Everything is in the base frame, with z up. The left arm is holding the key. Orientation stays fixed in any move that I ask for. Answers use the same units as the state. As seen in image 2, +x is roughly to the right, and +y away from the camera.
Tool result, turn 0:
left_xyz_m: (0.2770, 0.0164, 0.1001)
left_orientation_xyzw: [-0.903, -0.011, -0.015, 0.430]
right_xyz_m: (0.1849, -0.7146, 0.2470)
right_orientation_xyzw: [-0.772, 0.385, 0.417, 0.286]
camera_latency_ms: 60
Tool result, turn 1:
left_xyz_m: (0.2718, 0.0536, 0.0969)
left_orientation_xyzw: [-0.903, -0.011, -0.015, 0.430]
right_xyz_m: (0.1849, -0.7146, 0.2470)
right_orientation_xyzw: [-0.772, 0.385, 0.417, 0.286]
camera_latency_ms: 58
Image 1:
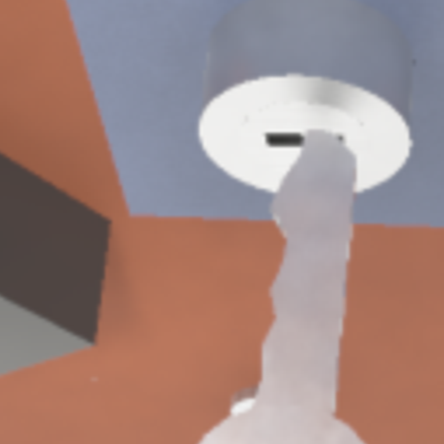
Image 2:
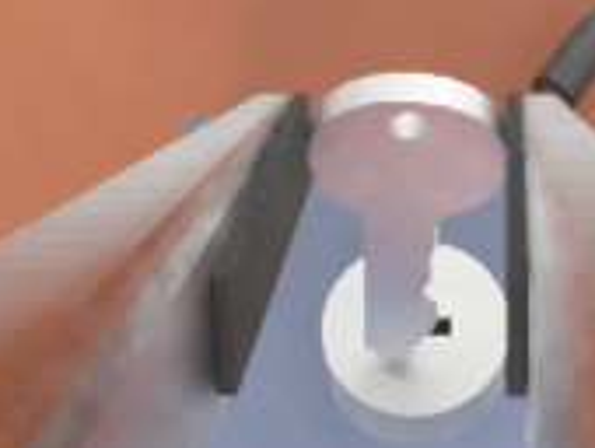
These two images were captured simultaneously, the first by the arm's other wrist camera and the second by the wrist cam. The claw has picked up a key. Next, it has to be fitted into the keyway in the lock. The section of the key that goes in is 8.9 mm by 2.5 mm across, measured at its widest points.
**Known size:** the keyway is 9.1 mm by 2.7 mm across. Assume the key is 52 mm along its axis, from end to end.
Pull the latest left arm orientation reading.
[-0.903, -0.011, -0.015, 0.430]

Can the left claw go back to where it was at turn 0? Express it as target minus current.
(0.0052, -0.0372, 0.0032)
